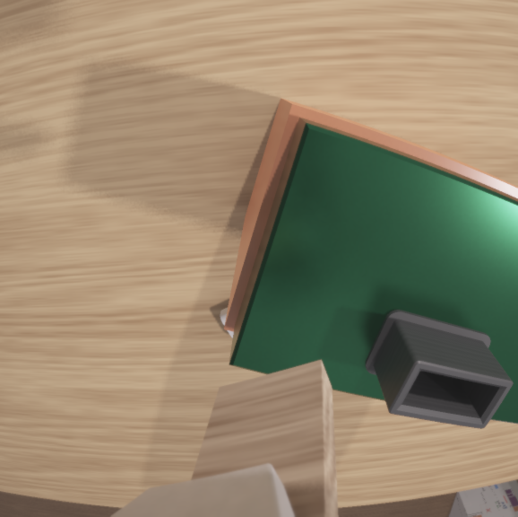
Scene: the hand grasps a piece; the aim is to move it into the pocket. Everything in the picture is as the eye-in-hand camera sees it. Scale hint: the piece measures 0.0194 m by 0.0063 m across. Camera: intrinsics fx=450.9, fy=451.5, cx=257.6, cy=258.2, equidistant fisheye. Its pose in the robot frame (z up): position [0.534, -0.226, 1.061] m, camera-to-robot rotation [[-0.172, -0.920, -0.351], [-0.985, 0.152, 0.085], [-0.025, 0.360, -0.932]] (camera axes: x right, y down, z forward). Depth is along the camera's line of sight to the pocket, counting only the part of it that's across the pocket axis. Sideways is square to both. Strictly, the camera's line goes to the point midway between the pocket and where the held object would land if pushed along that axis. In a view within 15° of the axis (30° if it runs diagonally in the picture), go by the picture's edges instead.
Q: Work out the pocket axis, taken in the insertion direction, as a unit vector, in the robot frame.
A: [0.00, 0.00, -1.00]
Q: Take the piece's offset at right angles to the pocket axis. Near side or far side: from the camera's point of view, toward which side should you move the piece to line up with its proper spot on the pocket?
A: Far side
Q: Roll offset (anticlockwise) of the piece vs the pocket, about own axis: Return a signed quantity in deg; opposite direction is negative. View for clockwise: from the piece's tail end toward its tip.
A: +37.7
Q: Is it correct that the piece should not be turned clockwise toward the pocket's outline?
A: No
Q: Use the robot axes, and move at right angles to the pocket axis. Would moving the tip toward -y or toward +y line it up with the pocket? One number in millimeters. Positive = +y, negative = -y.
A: -38.4
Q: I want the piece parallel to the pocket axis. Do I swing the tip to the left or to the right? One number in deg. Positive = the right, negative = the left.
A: -3.6
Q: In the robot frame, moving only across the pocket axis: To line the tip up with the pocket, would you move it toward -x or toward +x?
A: -x
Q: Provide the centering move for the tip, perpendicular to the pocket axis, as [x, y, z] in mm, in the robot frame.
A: [-20.0, -38.4, 0.0]
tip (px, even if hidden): [275, 384]
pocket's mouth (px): [454, 399]
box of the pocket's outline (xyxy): [402, 373, 501, 421]
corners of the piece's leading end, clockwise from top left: [226, 386], [317, 362], [325, 381], [235, 404]
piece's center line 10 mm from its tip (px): [271, 419]
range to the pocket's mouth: 10.8 cm
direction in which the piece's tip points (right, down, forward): [0.10, -0.33, 0.94]
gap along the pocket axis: 9.9 mm
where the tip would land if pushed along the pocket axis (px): [274, 355]
